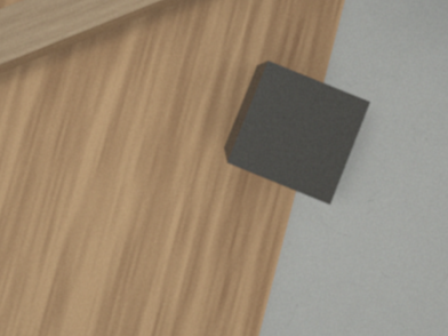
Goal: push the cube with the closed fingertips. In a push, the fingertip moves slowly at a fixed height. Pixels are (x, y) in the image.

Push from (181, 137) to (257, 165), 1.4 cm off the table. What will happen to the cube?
It slides, and turns counterclockwise by about 25° (seen from above).
